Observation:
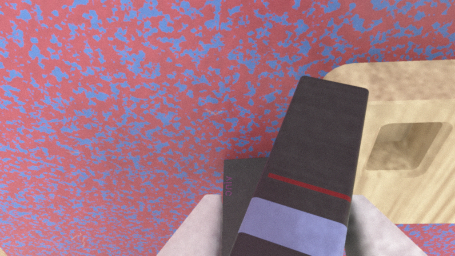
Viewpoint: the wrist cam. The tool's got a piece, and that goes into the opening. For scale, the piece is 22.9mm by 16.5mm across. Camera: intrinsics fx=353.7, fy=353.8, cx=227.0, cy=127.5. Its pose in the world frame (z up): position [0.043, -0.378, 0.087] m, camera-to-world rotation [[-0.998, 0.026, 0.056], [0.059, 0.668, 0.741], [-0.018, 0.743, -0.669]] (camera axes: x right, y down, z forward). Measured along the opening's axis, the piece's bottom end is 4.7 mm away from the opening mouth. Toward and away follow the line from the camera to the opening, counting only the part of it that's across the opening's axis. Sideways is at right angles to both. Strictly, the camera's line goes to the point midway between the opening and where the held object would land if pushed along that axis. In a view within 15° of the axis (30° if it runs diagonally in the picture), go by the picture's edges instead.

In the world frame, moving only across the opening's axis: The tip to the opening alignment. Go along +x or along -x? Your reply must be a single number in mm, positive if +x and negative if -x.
-28
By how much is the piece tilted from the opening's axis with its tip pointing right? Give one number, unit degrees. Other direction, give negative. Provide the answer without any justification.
16
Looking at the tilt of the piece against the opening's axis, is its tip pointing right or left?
right
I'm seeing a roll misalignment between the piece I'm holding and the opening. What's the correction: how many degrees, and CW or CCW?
2° CCW
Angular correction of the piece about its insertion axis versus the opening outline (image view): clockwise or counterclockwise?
counterclockwise
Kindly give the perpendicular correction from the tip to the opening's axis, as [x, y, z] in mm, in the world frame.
[-27.9, 23.2, 0.0]
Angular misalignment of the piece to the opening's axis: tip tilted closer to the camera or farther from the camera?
farther
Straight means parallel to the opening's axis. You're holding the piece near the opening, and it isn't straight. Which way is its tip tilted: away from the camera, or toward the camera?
away
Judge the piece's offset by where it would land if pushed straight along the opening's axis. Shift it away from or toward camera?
Away
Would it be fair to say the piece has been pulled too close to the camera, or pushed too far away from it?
pulled
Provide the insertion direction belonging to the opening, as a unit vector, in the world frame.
[0.00, 0.00, -1.00]
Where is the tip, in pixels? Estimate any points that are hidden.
(326, 114)
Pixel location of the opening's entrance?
(402, 153)
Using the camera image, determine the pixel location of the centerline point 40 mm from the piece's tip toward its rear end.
(289, 249)
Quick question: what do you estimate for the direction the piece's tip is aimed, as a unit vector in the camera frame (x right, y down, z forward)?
[0.36, -0.65, 0.67]
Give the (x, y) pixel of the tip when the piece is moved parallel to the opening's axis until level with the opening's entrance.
(323, 102)
